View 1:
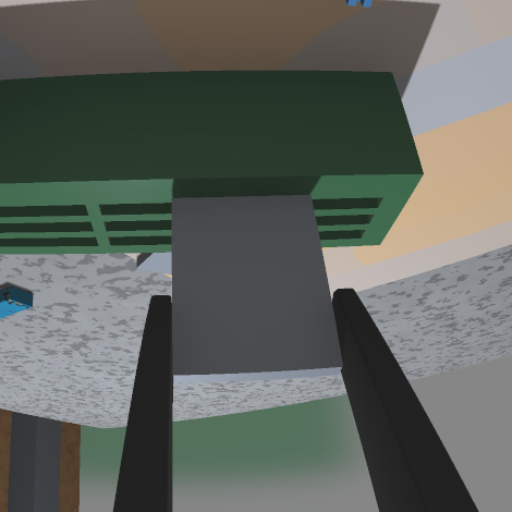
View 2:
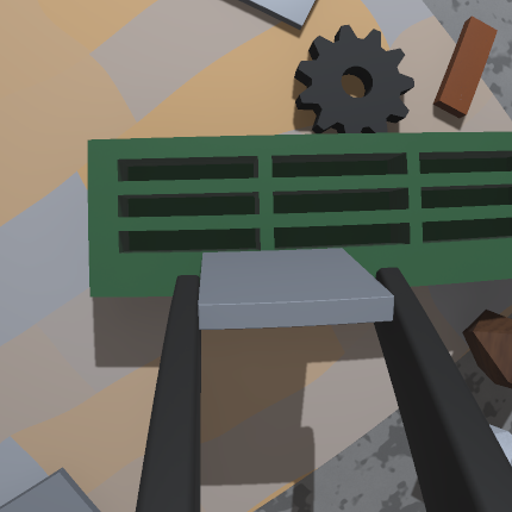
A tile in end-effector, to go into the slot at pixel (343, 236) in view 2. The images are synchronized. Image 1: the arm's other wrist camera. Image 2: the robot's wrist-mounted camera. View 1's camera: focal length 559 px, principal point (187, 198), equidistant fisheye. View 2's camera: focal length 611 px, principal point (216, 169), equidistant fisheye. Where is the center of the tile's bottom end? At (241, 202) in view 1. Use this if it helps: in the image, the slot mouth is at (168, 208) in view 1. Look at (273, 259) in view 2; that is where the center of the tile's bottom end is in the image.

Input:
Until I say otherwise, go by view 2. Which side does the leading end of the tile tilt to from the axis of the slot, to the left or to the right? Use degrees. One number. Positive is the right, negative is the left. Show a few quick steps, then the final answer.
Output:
Leading end at (273, 259)
50 mm back along its center line: (291, 299)
If it were straight, that would be at (291, 269)
The difference has a component of 0.6 px to the right
At about 3.84 px/mm, that's 0.6 / 3.84 = 0.2 mm
Its back end leans asin(0.2 / 50) = 0° that way
Answer: 0
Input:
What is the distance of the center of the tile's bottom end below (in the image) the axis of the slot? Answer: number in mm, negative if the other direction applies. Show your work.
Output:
Leading end at (273, 259), slot at (343, 236)
Gap along the axis ≈ 2.3 mm
Pushed straight in, it lands at (272, 259)
Its miss has a component of 22.1 px toward the bottom of the picture
Scale that way ≈ 2.9 px/mm
Offset = 22.1 / 2.9 = 7.6 mm
Answer: 7.6
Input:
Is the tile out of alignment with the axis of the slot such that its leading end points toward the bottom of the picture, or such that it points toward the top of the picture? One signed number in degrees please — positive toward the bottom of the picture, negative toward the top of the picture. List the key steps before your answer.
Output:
Leading end at (273, 259)
50 mm back along its center line: (291, 299)
If it were straight, that would be at (291, 269)
The difference has a component of 30.0 px toward the bottom of the picture
At about 3.84 px/mm, that's 30.0 / 3.84 = 7.8 mm
Its back end leans asin(7.8 / 50) = 9° that way, so its leading end points toward the top of the picture
Answer: -9
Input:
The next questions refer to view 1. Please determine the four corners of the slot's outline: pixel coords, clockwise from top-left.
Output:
(98, 204), (238, 201), (236, 212), (101, 215)
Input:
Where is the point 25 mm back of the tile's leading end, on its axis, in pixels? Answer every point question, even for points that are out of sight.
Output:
(247, 263)
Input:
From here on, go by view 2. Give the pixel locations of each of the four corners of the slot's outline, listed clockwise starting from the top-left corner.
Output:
(273, 227), (409, 222), (410, 244), (274, 250)
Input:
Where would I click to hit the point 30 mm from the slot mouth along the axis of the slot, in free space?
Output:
(364, 237)
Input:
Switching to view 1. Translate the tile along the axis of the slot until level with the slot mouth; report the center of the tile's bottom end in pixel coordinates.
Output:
(240, 196)
